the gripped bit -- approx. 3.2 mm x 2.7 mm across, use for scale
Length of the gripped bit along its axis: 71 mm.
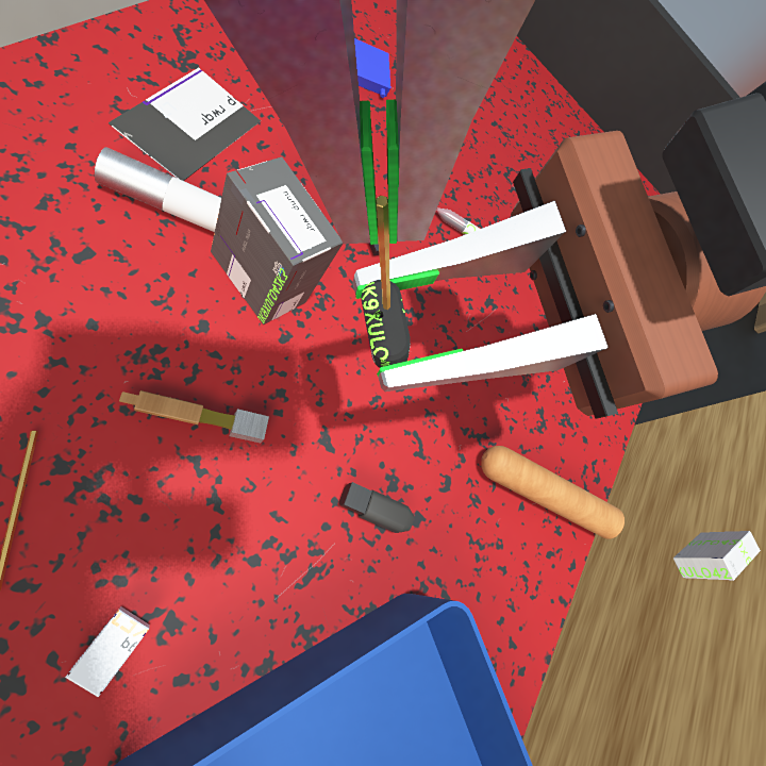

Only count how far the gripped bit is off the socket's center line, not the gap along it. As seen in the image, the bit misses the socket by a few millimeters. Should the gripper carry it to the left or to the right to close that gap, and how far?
To the left, 3.1 mm
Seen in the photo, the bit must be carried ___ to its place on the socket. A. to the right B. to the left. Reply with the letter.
B
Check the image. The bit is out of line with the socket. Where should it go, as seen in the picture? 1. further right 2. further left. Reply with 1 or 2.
2
